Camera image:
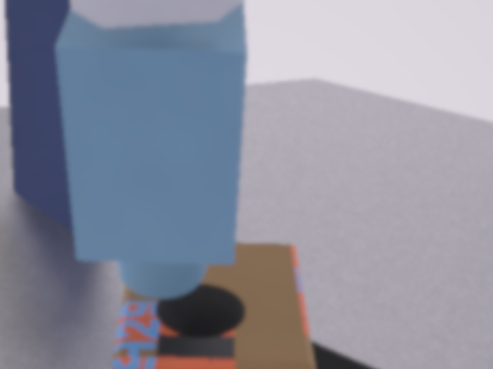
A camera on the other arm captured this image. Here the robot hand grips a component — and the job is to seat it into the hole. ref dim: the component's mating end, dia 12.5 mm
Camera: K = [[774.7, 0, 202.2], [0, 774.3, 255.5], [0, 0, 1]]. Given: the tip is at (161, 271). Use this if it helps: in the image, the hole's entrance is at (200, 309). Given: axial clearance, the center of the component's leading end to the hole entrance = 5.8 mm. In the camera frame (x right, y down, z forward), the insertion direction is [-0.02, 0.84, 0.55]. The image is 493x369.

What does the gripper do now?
Swing the component's rear end 6 deg away from the camera, pivoting on its tip. Shift the component 5.7 mm right and 1.3 mm towards the camera. Then slide it straight in.
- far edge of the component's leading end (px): (163, 245)
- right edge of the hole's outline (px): (245, 310)
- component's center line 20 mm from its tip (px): (160, 150)
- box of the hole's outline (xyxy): [155, 283, 245, 338]
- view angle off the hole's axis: 53 deg
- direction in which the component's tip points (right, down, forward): [-0.02, 0.78, 0.62]
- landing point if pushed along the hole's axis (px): (162, 303)
